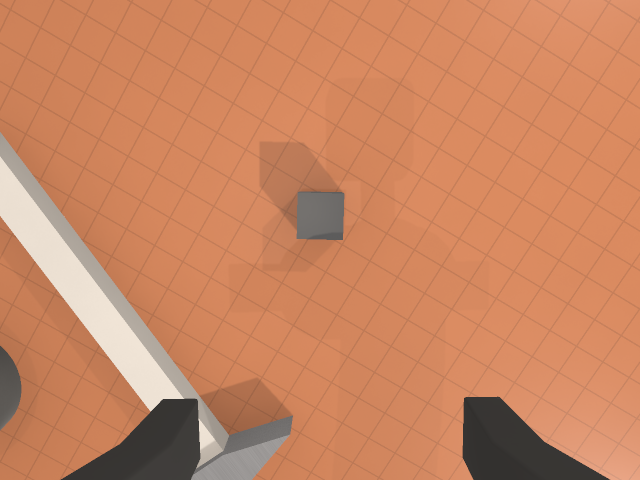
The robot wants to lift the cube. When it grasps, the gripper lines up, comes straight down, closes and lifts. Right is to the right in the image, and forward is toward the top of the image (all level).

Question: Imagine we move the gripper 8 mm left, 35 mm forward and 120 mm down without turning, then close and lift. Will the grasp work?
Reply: Yes

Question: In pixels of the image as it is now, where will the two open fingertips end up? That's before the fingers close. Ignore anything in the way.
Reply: (245, 238) and (382, 236)

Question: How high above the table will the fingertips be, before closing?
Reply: 15 mm

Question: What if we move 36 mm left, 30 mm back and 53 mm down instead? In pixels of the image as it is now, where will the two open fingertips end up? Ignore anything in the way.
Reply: (141, 432) and (321, 431)

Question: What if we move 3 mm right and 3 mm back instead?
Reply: (211, 442) and (474, 441)

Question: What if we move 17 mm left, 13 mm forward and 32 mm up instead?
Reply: (61, 447) and (417, 445)
